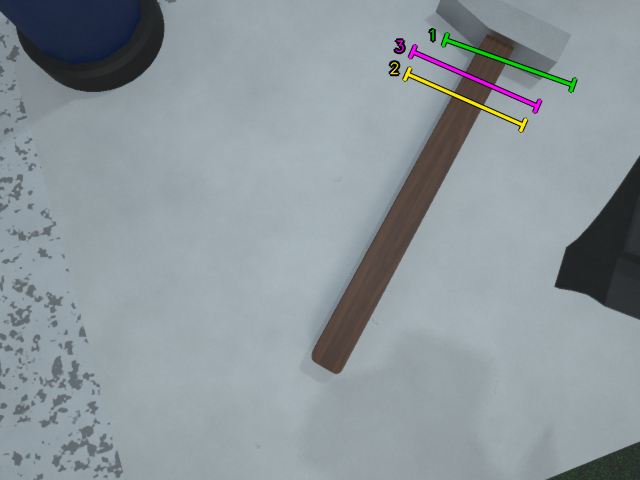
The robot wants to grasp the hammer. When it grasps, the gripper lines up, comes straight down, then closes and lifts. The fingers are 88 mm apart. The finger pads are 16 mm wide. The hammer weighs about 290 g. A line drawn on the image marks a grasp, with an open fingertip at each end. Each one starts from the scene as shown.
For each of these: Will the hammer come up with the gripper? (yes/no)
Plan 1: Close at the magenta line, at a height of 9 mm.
yes
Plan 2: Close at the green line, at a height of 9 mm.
yes
